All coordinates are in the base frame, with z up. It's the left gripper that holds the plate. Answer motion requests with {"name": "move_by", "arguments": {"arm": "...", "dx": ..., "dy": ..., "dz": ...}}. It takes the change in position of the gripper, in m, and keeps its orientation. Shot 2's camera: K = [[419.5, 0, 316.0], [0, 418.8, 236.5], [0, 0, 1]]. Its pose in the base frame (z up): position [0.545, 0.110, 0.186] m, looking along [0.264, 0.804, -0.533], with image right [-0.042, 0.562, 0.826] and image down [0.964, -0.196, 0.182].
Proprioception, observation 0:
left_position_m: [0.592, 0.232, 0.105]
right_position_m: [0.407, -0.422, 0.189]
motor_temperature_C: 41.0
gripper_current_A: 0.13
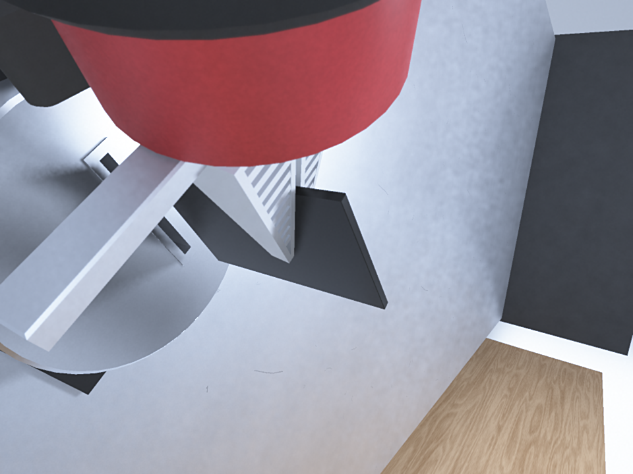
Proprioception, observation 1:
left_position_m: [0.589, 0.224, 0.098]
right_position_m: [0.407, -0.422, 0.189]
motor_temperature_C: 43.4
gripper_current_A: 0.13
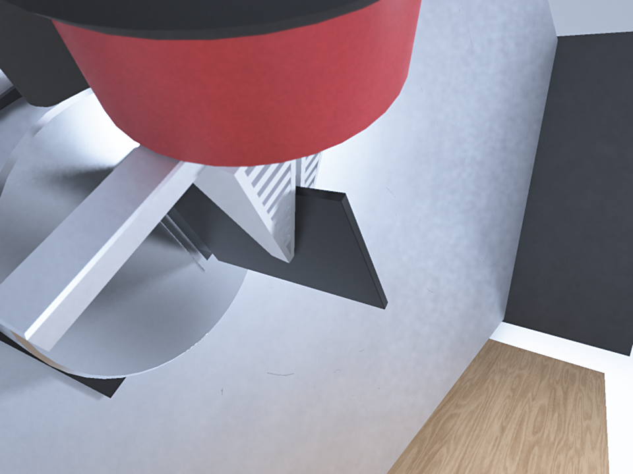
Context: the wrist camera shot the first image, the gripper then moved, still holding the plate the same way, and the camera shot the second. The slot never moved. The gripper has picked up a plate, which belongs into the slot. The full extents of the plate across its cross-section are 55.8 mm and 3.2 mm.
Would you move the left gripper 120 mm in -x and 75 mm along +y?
{"name": "move_by", "arguments": {"arm": "left", "dx": -0.120, "dy": 0.075, "dz": 0.000}}
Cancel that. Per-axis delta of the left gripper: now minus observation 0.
[-0.003, -0.008, -0.007]
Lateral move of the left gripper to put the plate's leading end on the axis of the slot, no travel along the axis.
{"name": "move_by", "arguments": {"arm": "left", "dx": 0.000, "dy": 0.000, "dz": 0.000}}
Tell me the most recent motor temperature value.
43.4 C
